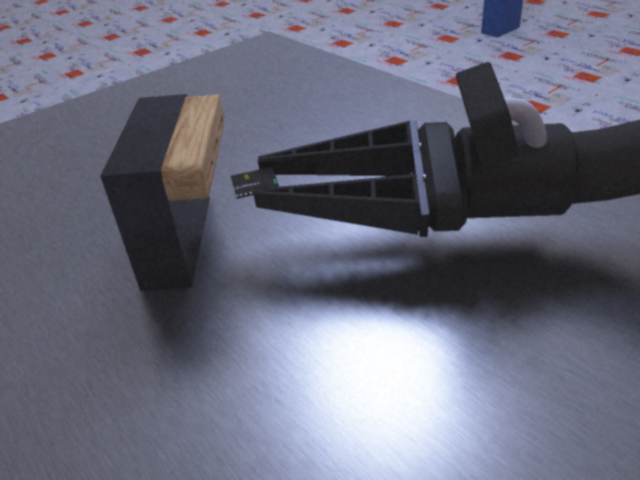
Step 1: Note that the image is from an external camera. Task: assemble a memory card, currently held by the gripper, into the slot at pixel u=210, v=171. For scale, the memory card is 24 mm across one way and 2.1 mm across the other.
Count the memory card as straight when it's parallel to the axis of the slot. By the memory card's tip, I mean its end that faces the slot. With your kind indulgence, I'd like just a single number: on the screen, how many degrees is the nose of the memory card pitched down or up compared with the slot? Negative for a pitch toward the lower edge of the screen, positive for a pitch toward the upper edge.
-8°
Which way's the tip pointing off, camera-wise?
Toward the camera.
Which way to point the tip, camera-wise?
Away from the camera.
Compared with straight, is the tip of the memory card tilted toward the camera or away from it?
The tip is tilted 11° toward the camera.
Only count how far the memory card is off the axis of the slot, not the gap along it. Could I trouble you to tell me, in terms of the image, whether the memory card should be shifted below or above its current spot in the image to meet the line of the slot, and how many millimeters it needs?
Above, 12.2 mm
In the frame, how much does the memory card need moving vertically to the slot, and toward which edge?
12.2 mm, toward the top edge
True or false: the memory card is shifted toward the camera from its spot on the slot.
False
